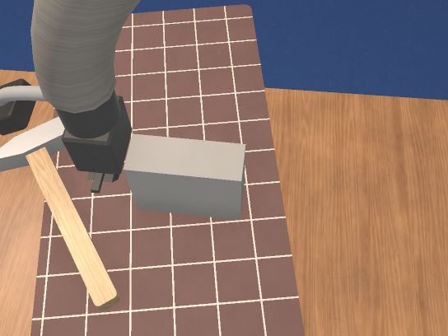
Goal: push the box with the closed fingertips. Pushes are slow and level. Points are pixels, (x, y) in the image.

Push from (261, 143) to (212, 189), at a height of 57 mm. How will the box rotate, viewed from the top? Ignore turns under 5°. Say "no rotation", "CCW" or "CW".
CW
